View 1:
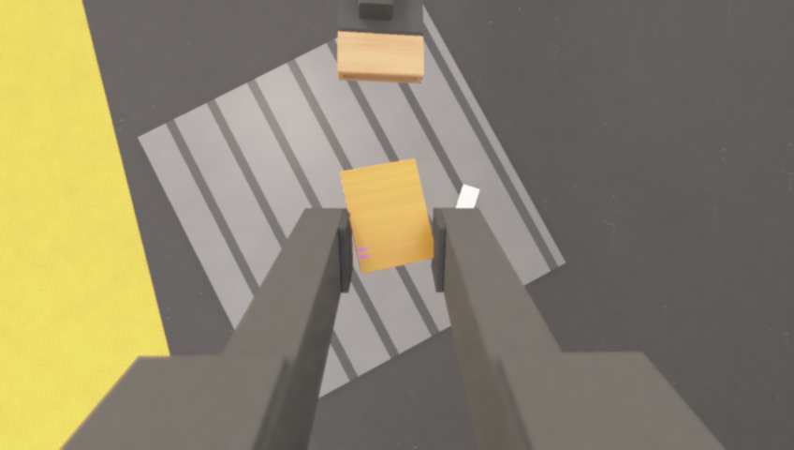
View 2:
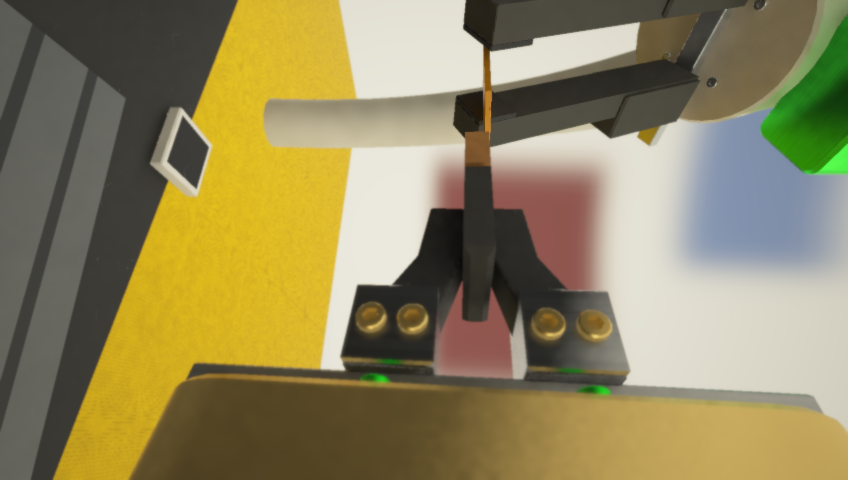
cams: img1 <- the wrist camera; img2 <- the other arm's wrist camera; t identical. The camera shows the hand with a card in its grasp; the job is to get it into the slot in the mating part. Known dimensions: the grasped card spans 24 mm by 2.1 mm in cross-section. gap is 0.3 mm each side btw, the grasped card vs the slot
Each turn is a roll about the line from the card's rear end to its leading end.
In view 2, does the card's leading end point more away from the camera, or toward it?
Toward

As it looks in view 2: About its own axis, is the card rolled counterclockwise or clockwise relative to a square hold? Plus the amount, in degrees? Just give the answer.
Counterclockwise, 8°

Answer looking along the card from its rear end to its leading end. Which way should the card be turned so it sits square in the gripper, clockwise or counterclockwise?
Counterclockwise

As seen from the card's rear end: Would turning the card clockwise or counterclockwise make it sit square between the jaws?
Counterclockwise

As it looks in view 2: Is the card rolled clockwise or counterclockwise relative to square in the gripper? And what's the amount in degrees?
Counterclockwise, 8°
